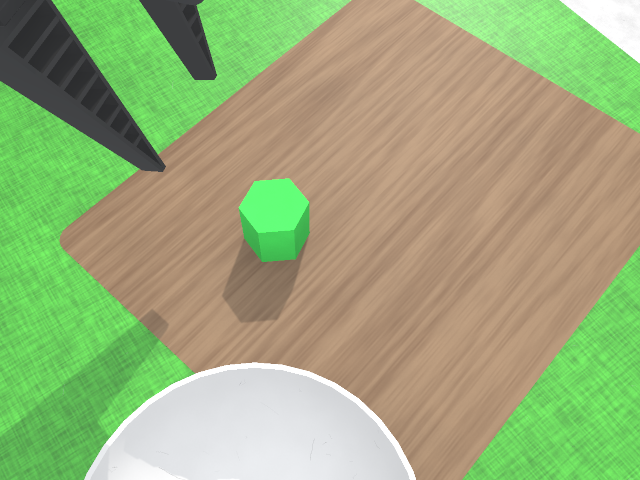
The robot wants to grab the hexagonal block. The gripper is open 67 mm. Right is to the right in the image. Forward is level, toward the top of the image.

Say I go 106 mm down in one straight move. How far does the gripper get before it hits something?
About 100 mm
